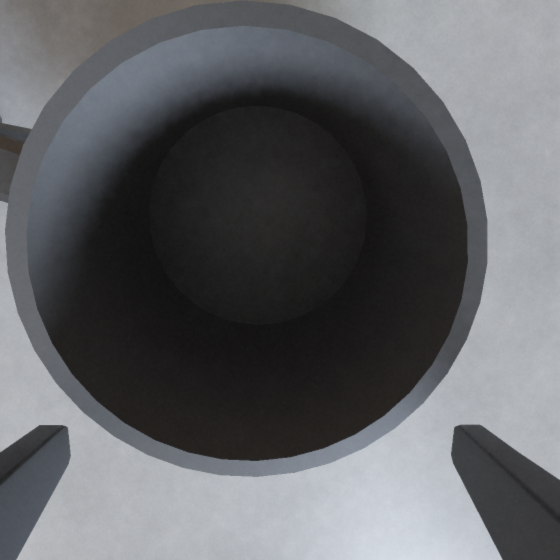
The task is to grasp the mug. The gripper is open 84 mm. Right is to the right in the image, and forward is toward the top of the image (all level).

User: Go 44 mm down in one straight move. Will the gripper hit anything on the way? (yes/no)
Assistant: no
